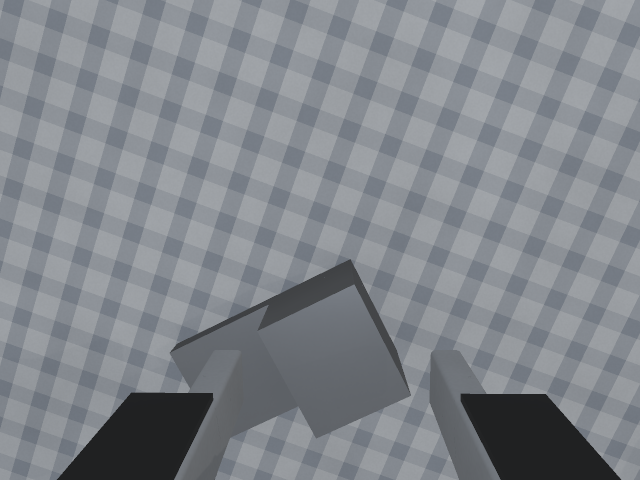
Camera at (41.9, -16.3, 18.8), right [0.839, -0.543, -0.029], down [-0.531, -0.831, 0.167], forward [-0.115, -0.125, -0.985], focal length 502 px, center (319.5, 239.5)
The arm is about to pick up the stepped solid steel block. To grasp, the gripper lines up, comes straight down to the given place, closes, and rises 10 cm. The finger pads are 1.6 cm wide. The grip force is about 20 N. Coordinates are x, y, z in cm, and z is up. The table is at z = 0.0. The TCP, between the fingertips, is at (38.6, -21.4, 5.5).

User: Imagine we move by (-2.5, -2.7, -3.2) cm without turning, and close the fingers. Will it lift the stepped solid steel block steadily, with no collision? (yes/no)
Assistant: no

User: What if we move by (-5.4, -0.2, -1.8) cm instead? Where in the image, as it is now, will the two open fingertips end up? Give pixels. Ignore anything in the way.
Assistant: (122, 439) and (279, 440)

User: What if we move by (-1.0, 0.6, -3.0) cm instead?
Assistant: (225, 338) and (378, 338)

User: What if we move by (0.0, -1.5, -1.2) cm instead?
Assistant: (277, 396) and (446, 396)

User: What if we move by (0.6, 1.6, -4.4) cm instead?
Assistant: (254, 279) and (397, 279)

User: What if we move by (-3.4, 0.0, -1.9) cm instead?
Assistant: (169, 401) and (327, 402)

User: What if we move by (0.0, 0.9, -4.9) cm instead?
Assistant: (254, 300) and (392, 299)

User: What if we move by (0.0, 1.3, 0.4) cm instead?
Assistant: (214, 344) and (407, 344)
